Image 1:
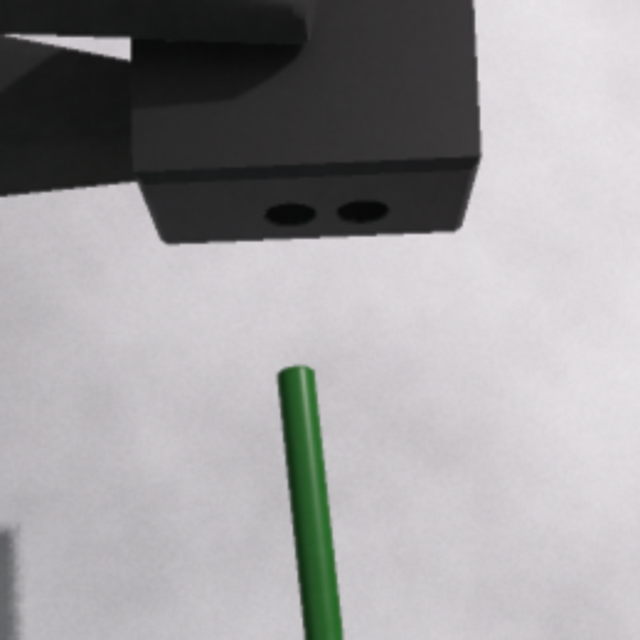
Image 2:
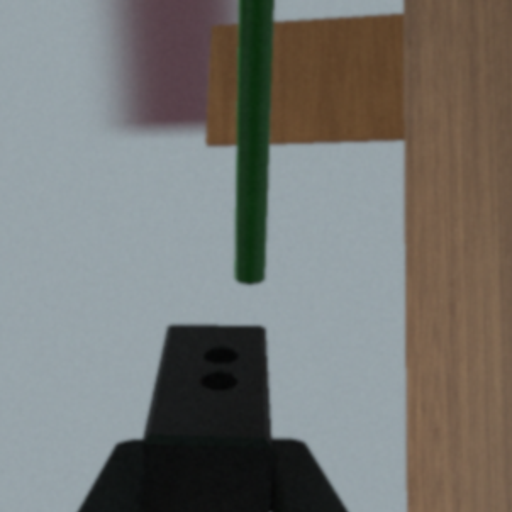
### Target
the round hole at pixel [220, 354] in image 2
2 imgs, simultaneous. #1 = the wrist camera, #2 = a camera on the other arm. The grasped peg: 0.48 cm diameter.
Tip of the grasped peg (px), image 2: x=249, y=280
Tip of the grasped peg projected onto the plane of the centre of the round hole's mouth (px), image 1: x=290, y=231
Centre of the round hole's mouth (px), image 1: x=362, y=212
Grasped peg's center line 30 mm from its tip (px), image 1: x=321, y=611
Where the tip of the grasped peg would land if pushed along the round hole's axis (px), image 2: x=247, y=381
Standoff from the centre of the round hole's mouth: 17.9 mm

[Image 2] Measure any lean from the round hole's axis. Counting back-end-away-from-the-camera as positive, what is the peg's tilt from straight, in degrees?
4.1 degrees

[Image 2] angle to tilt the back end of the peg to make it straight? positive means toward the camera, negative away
+4.1°
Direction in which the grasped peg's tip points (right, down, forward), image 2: [0.02, 0.93, 0.38]

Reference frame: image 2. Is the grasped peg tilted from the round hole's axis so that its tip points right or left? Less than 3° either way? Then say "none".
none

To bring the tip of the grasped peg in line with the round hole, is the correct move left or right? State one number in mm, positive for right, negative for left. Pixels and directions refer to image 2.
-4.5

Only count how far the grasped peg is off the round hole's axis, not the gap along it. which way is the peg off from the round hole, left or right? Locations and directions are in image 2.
right
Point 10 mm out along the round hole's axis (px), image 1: x=365, y=292
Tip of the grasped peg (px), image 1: x=295, y=370
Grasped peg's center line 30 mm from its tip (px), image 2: x=254, y=72

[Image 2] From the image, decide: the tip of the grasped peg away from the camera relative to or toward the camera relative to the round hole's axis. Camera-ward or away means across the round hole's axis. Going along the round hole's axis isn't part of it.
Toward

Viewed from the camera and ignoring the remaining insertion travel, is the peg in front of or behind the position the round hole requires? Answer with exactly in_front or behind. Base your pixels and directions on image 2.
in_front
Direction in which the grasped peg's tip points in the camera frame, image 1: [-0.11, -0.99, 0.09]
